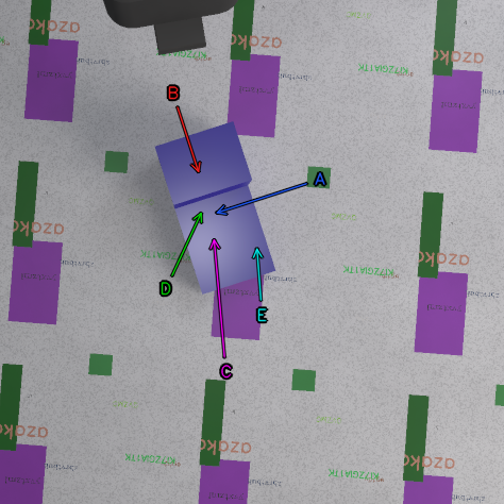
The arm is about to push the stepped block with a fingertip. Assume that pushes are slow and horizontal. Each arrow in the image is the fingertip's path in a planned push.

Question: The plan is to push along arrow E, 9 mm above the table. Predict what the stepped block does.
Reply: It slides, and turns counterclockwise by about 10° (seen from above).
